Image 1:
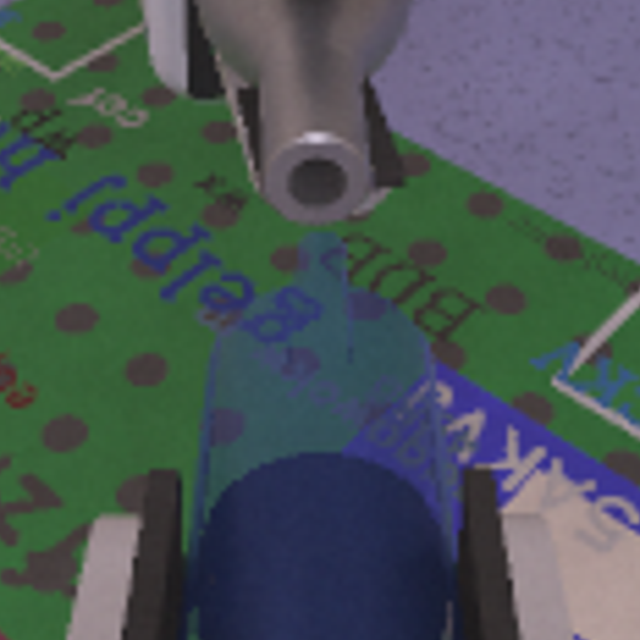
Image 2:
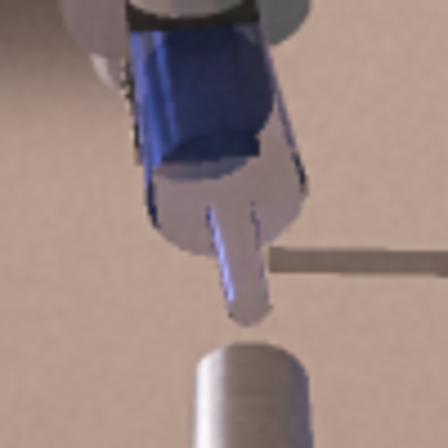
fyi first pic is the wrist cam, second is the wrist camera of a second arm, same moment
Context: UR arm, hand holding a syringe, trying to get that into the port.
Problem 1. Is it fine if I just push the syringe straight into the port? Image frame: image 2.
No. Swing the syringe's rear end 6.8 deg right and 2.4 deg to the far side, pivoting on its leading end. Then slide it straight in.
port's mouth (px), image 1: [317, 183]
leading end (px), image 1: [321, 250]
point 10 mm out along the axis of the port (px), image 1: [320, 244]
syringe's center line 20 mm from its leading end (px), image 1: [321, 376]
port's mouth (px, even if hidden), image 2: [250, 383]
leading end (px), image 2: [249, 310]
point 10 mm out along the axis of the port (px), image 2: [249, 316]
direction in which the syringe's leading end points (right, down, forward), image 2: [0.14, 0.51, -0.85]
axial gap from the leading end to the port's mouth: 11.0 mm
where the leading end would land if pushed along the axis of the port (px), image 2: [250, 383]
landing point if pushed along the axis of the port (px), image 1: [317, 183]
